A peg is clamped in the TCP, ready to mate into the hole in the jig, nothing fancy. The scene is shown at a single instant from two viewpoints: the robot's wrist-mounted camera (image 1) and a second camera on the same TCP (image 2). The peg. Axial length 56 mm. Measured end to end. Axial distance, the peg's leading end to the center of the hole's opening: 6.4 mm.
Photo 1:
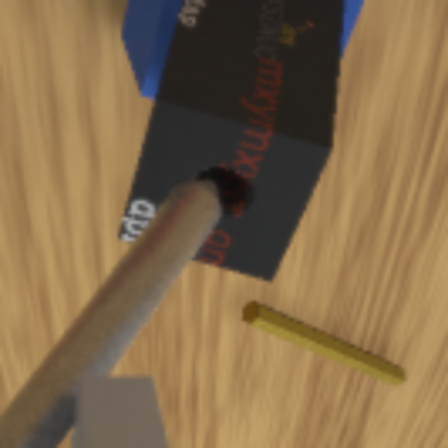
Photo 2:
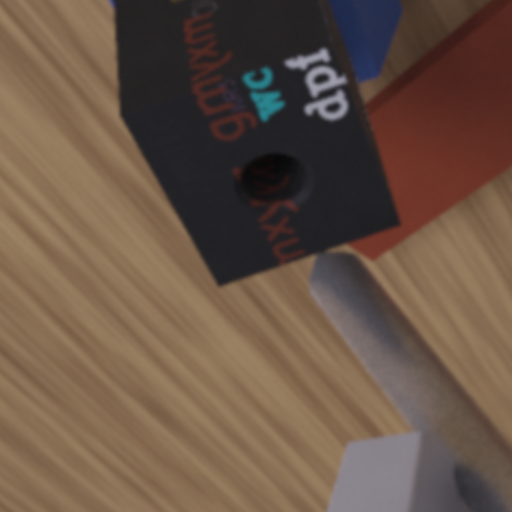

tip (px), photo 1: (209,185)
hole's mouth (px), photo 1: (220,191)
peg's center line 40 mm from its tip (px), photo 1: (28,432)
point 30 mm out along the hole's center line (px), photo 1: (178,381)
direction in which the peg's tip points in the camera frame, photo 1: [0.55, -0.62, 0.56]
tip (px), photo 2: (321,258)
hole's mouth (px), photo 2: (274,182)
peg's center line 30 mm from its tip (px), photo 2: (454,428)
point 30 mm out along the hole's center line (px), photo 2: (314,386)
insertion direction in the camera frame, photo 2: [-0.27, -0.66, 0.70]
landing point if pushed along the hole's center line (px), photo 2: (313,220)
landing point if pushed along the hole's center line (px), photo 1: (217,149)
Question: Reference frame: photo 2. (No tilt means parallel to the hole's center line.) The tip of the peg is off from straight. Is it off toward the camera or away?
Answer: away
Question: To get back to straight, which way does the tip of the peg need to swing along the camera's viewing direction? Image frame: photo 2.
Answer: Toward the camera
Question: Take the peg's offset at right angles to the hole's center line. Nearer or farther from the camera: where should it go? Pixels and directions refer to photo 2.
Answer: nearer
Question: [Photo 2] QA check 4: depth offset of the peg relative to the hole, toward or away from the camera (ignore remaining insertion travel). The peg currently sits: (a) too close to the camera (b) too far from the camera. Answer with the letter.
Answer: b
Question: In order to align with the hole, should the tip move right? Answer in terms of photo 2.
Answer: no
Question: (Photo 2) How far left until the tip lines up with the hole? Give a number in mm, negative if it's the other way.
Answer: 3.3
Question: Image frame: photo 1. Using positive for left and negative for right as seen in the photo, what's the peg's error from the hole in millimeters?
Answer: +1.5 mm
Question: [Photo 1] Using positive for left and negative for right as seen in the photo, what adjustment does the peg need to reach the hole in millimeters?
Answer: -1.5 mm
